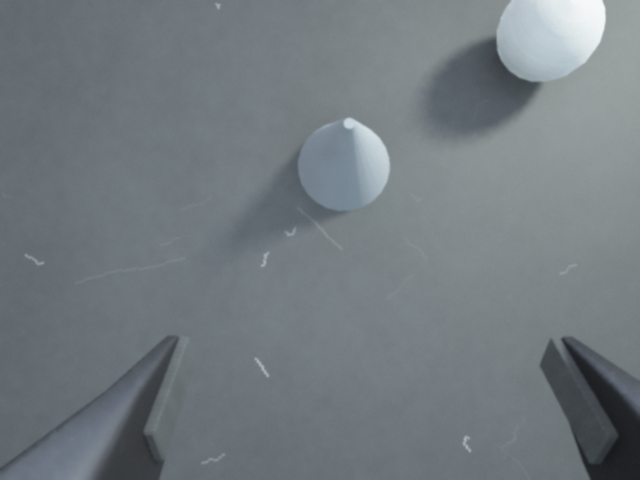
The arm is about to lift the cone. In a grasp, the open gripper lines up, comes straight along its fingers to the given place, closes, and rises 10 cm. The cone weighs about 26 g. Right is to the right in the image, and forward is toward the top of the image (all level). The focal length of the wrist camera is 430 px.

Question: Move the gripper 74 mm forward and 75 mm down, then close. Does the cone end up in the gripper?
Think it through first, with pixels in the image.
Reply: Open fingertips: (251, 156) and (450, 155)
Their height above the table: 14 mm
Way in: clear.
The fingers overlap it by 22 mm from their tips.
Width at the pads: 34 mm
Once gripped, the pads press on it about 25° from head-on.
Weight: about 26 g
Center of mass: (344, 156)
The pads can hold that.
Answer: Yes
